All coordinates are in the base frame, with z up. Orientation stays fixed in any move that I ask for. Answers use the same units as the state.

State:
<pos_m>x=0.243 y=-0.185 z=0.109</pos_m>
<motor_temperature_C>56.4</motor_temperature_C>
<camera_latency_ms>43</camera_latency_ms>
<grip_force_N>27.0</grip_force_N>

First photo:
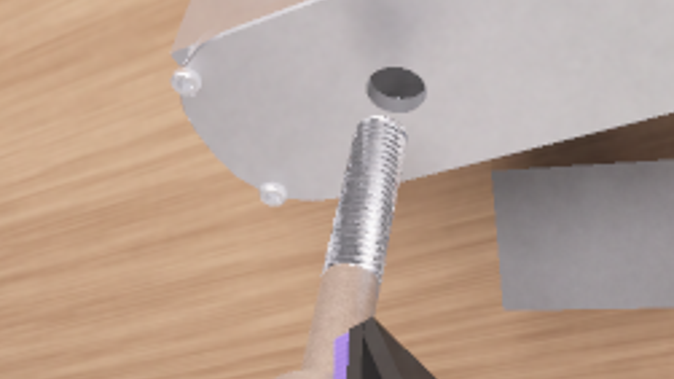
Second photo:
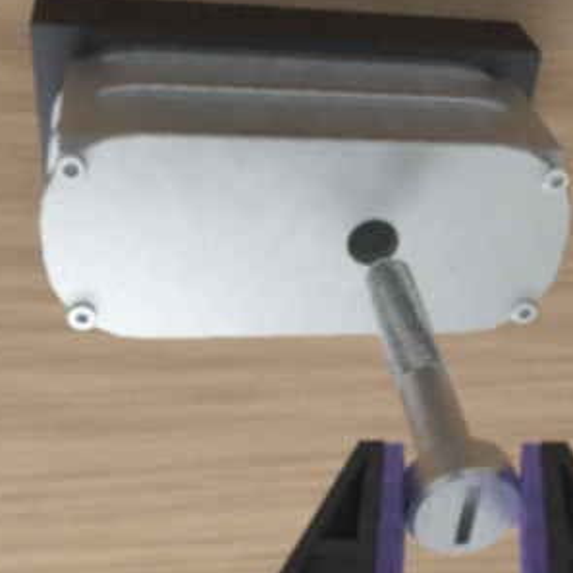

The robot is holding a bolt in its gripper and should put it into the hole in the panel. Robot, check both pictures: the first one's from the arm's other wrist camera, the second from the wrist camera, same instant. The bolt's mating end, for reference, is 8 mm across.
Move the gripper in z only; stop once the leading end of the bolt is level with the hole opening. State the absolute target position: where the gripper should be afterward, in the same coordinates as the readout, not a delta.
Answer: x=0.243 y=-0.185 z=0.099
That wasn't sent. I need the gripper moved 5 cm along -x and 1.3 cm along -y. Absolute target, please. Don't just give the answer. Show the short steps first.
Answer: Now at x=0.243 y=-0.185 z=0.109
Move by x=-0.050 y=-0.013 z=0.000
x: 0.243 - 0.050 = 0.193
y: -0.185 - 0.013 = -0.198
z: 0.109 + 0.000 = 0.109
So: x=0.193 y=-0.198 z=0.109
